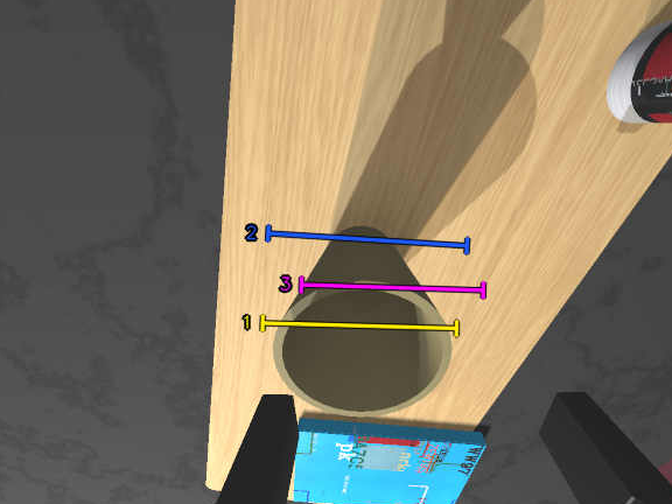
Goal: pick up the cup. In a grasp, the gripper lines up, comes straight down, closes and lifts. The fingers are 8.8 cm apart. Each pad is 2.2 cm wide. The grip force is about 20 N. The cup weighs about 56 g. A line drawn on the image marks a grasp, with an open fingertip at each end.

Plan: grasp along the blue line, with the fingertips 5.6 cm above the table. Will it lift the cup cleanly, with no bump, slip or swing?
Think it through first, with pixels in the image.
Open fingertips: [268, 233] and [467, 245]
Way in: clear.
The fingers overlap it by 3.5 cm from their tips.
They meet a corner or a slope.
That's too steep for friction to hold.
Answer: No.
